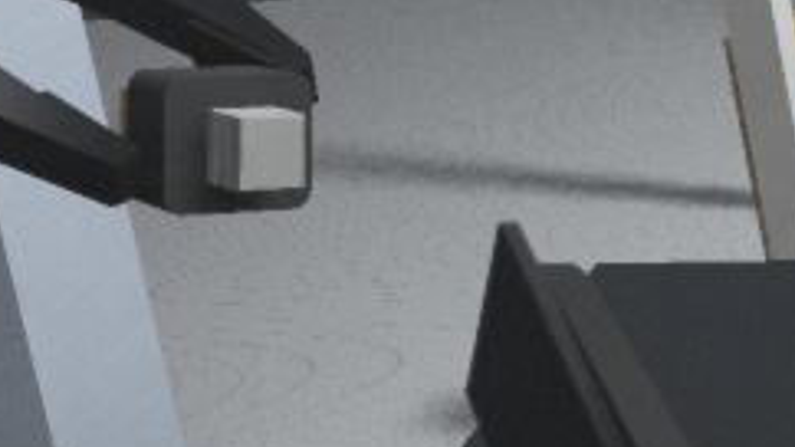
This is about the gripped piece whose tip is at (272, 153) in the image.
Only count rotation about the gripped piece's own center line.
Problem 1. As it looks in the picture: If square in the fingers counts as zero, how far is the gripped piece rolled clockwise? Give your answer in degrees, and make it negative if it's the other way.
22
